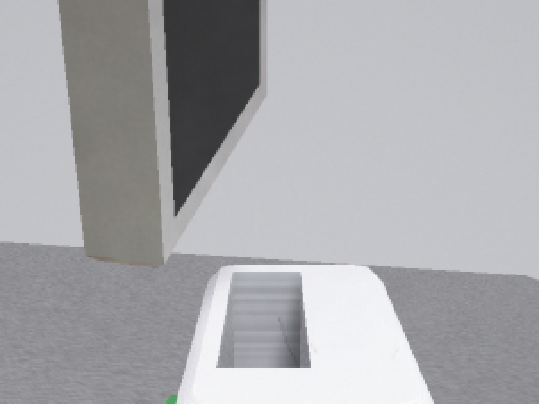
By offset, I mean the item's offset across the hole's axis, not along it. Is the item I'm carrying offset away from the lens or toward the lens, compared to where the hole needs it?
It's offset away from the lens.

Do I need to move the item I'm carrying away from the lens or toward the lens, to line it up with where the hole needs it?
I need to move it toward the lens.

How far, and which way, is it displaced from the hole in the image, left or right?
10.8 mm left

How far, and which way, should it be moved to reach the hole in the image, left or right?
10.8 mm right

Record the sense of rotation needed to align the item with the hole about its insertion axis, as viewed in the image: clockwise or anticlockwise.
anticlockwise

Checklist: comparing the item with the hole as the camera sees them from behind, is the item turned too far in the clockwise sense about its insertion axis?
Yes

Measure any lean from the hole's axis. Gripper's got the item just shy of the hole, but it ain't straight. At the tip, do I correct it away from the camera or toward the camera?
Toward

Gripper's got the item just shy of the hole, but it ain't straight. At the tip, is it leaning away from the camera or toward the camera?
Away
